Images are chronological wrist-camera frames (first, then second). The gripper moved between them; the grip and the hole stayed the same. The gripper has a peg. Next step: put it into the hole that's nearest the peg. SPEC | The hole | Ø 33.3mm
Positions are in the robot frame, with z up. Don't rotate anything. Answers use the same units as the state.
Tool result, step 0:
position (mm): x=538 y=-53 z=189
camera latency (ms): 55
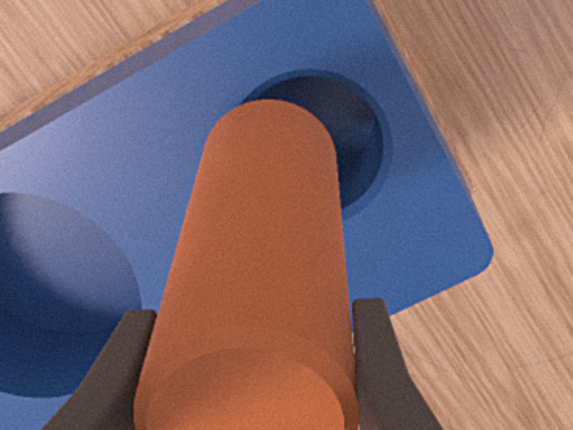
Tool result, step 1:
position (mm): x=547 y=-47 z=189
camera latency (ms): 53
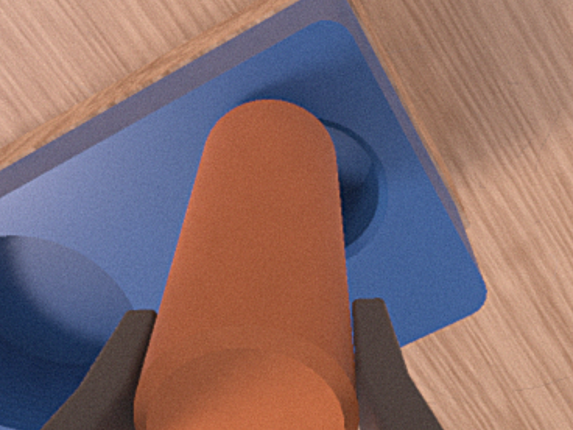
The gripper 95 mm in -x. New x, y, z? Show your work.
Now at x=547 y=-47 z=189
Move by x=-95 y=0 z=0
x: 547 - 95 = 452
y: -47 + 0 = -47
z: 189 + 0 = 189
Answer: x=452 y=-47 z=189
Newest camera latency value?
53 ms
